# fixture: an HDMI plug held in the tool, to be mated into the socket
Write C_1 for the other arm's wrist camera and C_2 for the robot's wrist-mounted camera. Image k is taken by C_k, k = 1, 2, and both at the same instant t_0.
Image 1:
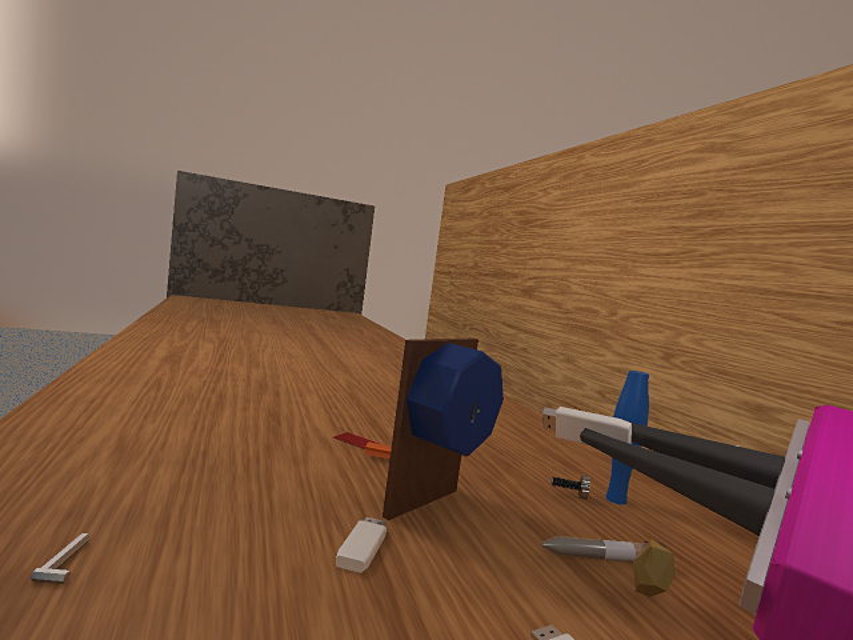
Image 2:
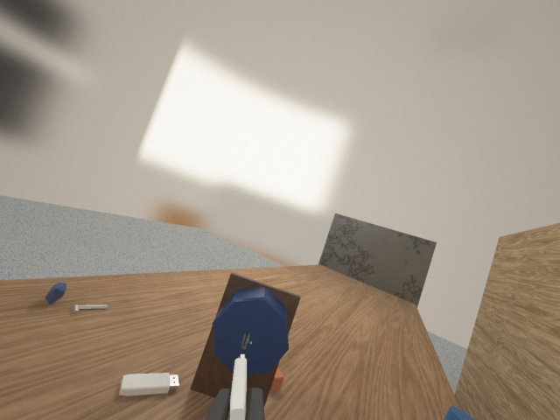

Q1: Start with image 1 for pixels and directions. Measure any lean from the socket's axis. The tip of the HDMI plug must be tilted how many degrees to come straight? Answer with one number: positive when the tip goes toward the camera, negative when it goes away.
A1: -3.4°
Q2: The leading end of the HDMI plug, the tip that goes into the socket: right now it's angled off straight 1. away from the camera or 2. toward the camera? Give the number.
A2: 2
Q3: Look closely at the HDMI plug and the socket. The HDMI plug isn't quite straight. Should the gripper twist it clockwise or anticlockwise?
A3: clockwise
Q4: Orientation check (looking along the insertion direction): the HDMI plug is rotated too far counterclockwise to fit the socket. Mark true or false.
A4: True
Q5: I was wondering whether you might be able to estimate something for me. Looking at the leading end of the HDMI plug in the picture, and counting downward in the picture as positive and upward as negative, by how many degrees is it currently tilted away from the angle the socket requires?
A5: +4.8°
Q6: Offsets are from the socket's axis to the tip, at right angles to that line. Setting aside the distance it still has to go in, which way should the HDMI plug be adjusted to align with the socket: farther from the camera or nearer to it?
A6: Farther
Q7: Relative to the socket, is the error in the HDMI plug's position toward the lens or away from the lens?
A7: Toward the lens
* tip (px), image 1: [543, 418]
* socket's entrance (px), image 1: [473, 412]
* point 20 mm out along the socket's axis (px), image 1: [498, 420]
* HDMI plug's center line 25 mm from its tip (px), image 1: [584, 427]
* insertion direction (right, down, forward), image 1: [-0.76, -0.16, 0.63]
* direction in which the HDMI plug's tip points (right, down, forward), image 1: [-0.82, -0.10, 0.57]
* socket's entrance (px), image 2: [245, 340]
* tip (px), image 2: [241, 364]
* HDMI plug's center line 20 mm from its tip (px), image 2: [239, 384]
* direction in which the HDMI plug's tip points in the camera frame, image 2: [-0.12, 0.09, 0.99]
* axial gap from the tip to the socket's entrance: 51.4 mm
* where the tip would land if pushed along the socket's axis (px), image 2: [249, 329]
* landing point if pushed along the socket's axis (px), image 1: [475, 397]
